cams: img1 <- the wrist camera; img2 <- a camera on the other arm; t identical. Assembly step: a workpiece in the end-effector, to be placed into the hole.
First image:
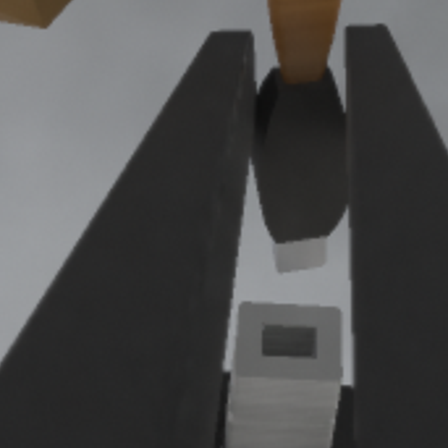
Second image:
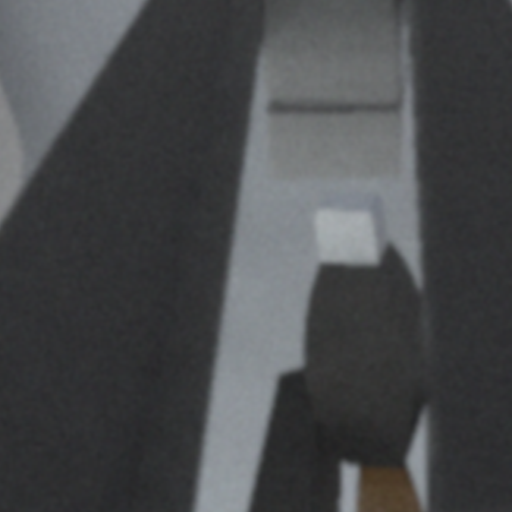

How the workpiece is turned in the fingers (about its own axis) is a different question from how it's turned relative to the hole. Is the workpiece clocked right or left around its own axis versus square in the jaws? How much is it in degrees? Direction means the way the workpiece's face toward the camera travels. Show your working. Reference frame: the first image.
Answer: Across its tip, its midline runs from (277, 262) to (319, 256)
Square in the fingers, that would run from (276, 259) to (319, 259)
So it's rolled about 11° right
=> right, 11 degrees
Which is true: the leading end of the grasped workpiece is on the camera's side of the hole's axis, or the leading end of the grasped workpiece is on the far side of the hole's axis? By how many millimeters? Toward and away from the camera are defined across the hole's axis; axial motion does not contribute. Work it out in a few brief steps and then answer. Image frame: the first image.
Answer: The first image: tip at (298, 259), hole at (289, 340)
The second image: tip at (348, 201), hole at (341, 149)
Let g be the gap along the axis, d the offset away from the first image's camera, and s the offset to the right in the first image
s ≈ -0.3 mm
In the first image it looks 8.5 mm out along the axis: 0.65 g + 0.76 d = 8.5
In the second image it looks 4.7 mm out along the axis: 0.88 g - 0.47 d - 0.01 s = 4.7
Solving: g = 7.8 mm, d = 4.5 mm
=> far side, 4.5 mm
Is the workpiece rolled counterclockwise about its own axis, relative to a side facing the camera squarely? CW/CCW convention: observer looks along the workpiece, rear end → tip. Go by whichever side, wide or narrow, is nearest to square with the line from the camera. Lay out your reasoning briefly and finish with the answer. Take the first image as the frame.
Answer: Across its tip, its midline runs from (277, 262) to (319, 256)
Square to the camera, that would run from (276, 259) to (319, 259)
So it's rolled about 11° counterclockwise
=> yes
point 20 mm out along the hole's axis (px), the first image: (307, 210)
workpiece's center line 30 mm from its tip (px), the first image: (303, 51)
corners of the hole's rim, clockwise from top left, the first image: (263, 323), (316, 326), (316, 357), (261, 354)
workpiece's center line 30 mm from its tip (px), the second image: (385, 482)
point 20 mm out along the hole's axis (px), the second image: (349, 348)
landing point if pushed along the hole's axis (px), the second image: (345, 125)
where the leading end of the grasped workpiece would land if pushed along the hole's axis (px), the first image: (291, 307)
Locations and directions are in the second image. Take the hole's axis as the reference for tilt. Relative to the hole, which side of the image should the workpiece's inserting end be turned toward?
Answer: Right
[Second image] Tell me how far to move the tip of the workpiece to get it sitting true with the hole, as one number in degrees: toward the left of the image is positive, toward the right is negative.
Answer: -5°
